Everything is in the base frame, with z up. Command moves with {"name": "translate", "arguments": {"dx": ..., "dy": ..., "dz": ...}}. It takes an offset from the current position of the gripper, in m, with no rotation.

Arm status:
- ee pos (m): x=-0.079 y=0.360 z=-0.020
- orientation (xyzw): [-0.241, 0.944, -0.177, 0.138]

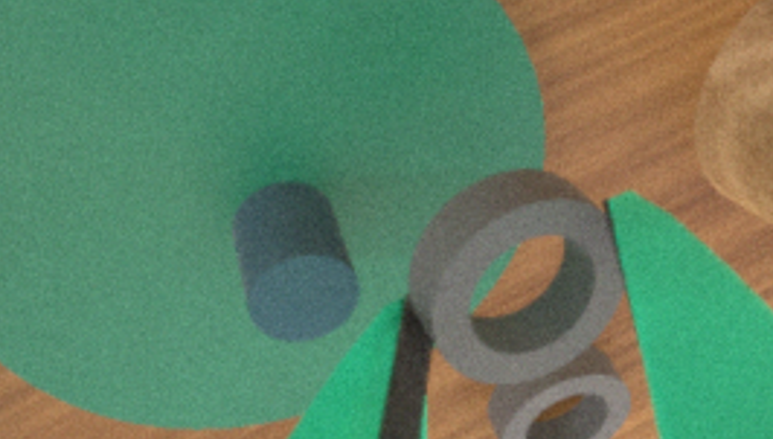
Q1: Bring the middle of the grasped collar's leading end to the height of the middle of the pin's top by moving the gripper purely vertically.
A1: {"name": "translate", "arguments": {"dx": 0.000, "dy": 0.000, "dz": -0.005}}
